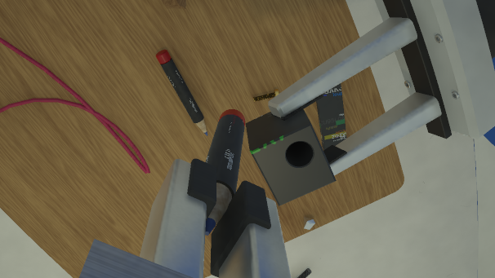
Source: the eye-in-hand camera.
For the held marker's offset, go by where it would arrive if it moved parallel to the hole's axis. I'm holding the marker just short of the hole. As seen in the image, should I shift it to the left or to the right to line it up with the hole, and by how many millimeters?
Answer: To the right, 25.3 mm
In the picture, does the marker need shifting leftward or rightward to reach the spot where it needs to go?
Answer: It needs shifting rightward.
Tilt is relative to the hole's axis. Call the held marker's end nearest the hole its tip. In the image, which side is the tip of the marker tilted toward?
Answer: Right
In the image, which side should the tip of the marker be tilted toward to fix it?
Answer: Left
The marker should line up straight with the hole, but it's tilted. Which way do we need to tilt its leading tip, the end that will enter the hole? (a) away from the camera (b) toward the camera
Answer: b
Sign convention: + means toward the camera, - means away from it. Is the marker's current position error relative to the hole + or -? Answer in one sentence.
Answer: The error is +.
